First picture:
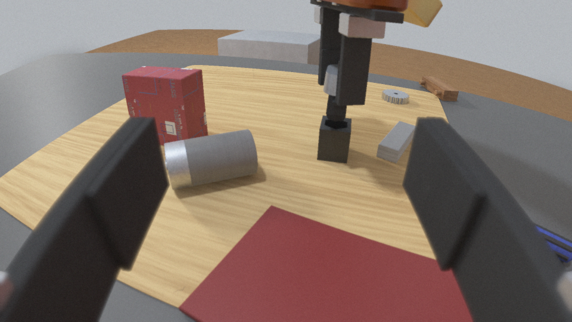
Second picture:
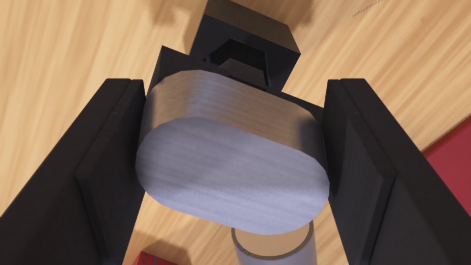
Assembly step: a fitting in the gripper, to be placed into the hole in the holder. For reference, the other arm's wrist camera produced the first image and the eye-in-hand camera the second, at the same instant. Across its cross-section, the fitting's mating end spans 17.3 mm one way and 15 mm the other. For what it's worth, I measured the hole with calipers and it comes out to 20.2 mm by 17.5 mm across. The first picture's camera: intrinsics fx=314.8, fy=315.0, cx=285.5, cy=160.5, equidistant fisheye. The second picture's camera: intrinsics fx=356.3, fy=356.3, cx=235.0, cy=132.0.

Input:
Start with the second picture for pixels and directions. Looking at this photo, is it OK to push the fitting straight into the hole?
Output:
Yes. It's lined up and straight, so push it straight in.
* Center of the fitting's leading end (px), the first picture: [335, 117]
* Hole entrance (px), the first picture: [336, 123]
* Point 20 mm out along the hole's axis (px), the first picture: [338, 99]
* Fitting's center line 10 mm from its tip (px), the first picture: [337, 106]
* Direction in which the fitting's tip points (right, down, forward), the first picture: [-0.02, 0.85, 0.53]
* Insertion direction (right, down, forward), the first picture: [-0.02, 0.85, 0.53]
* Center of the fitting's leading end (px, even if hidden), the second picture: [235, 85]
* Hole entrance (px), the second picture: [235, 75]
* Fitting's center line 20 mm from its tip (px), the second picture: [234, 124]
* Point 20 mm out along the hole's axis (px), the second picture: [235, 110]
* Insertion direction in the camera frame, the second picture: [0.00, -0.53, 0.85]
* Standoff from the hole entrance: 4.8 mm
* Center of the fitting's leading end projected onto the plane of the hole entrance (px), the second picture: [235, 77]
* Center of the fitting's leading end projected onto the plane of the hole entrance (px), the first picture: [335, 123]
